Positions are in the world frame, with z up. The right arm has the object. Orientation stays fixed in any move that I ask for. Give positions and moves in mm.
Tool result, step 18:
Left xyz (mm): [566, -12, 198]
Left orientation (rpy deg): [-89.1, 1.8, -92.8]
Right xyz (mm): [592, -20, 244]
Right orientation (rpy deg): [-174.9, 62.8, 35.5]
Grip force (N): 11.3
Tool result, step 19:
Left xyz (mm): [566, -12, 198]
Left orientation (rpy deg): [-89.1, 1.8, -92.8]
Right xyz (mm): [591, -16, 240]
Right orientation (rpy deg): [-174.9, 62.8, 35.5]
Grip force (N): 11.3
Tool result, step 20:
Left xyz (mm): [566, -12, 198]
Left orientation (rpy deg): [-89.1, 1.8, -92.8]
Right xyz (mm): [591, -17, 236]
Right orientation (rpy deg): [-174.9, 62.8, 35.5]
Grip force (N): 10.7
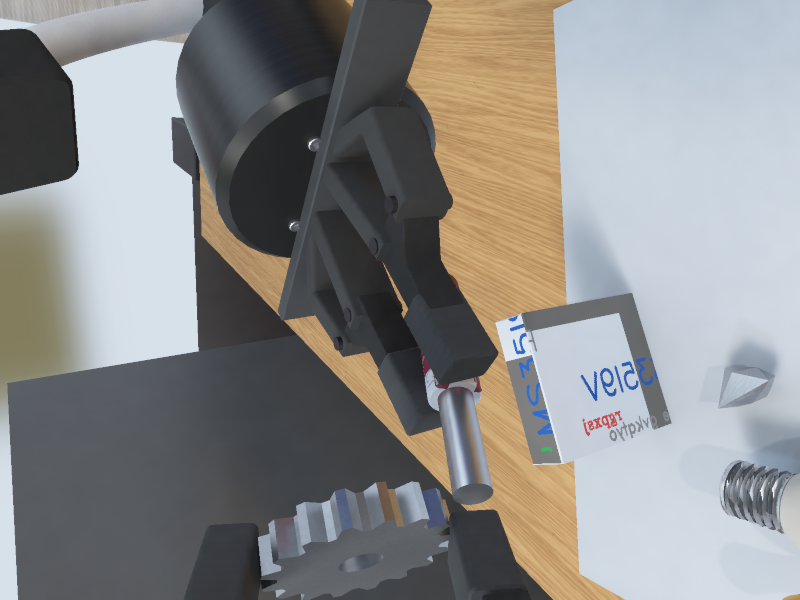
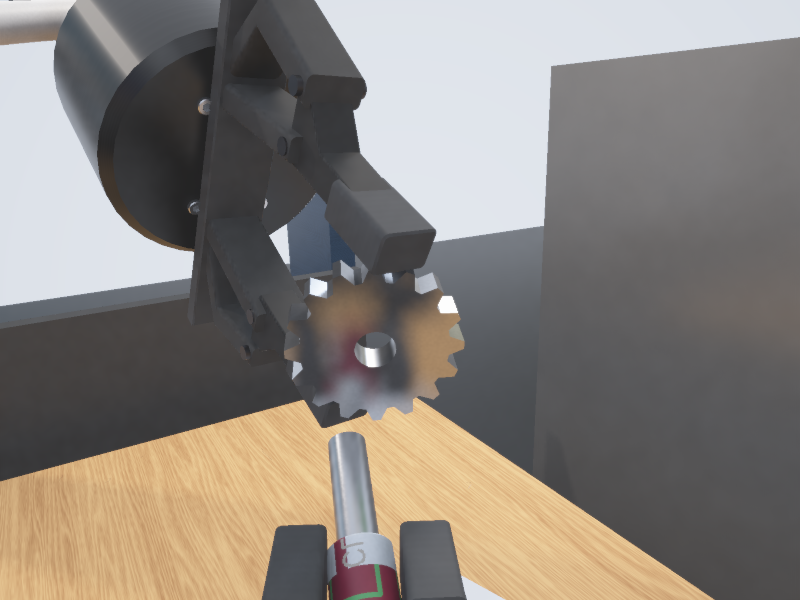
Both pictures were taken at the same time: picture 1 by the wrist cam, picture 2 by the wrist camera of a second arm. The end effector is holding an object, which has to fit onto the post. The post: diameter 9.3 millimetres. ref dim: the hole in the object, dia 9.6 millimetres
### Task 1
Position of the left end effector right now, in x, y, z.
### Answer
[566, -12, 198]
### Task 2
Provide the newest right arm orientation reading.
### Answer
[-174.9, 62.8, 35.5]
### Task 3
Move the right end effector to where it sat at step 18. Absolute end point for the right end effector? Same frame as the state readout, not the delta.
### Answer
[592, -20, 244]
